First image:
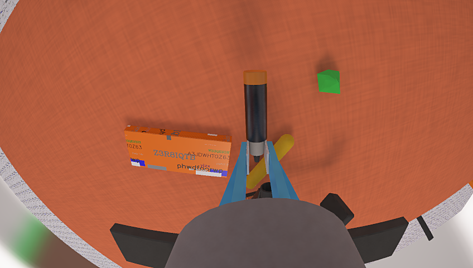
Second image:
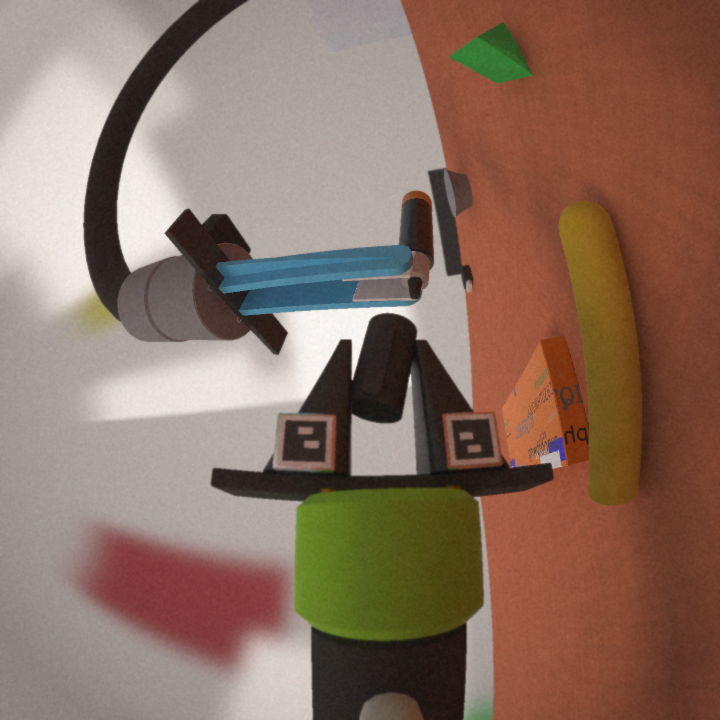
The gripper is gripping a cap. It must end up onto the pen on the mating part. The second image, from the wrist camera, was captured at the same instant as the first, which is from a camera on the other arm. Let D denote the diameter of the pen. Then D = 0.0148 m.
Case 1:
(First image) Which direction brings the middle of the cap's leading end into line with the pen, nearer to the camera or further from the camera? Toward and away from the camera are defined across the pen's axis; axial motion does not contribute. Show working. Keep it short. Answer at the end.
The first image: leading end at (269, 186), pen at (256, 161)
The second image: leading end at (392, 328), pen at (414, 296)
Let g be the gap along the axis, d the offset away from the first image's camera, and s the offset to the right in the first image
s ≈ 13.5 mm
In the first image it looks 26.8 mm out along the axis: 0.85 g - 0.53 d + 0.02 s = 26.8
In the second image it looks -8.0 mm across the axis (right is positive): 0.96 d - 0.29 s = -8.0
Solving: g = 28.6 mm, d = -4.3 mm
So: further
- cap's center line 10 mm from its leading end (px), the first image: (269, 194)
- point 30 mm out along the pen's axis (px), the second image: (412, 349)
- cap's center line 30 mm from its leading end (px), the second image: (377, 396)
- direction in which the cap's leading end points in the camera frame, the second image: [0.23, -0.83, 0.50]
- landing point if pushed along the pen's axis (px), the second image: (397, 277)
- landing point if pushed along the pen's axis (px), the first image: (270, 163)
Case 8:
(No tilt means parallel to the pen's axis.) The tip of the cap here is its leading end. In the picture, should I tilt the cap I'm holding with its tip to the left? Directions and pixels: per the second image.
Yes
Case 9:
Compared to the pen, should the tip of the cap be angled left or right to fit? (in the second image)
Left.
